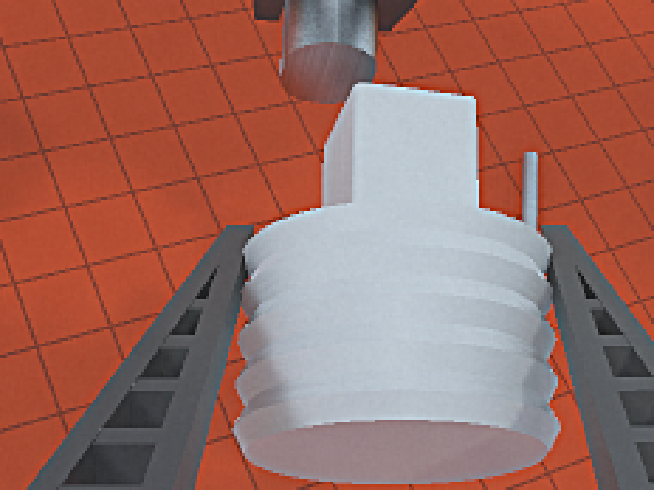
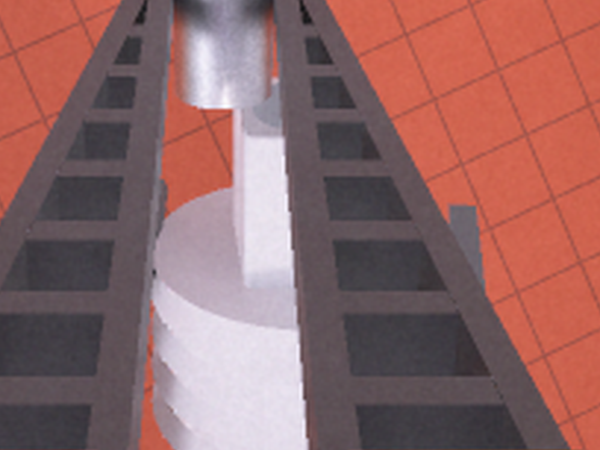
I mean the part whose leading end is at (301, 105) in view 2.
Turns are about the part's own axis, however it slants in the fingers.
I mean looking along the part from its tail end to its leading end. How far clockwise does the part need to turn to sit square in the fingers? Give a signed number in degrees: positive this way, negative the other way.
-15
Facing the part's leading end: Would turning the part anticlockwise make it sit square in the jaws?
No
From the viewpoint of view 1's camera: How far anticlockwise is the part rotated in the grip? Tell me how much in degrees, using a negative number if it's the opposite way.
-15
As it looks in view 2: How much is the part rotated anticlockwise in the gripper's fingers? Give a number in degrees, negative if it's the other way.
15
